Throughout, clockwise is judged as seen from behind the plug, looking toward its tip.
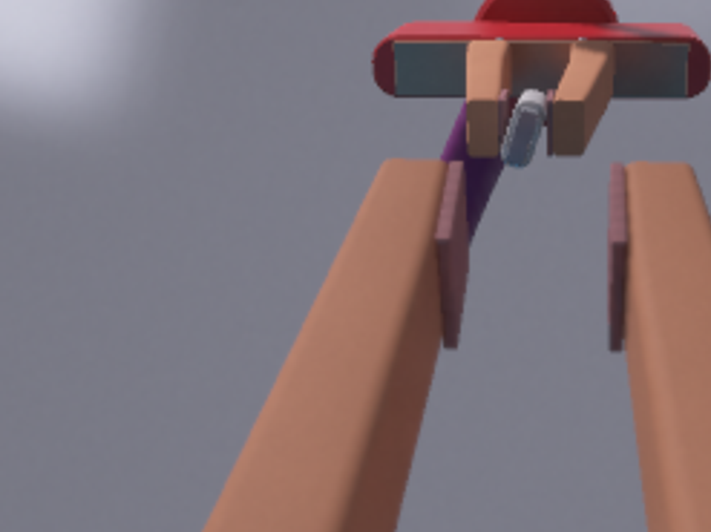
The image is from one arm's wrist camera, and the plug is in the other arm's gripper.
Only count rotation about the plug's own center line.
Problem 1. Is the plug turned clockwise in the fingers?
No
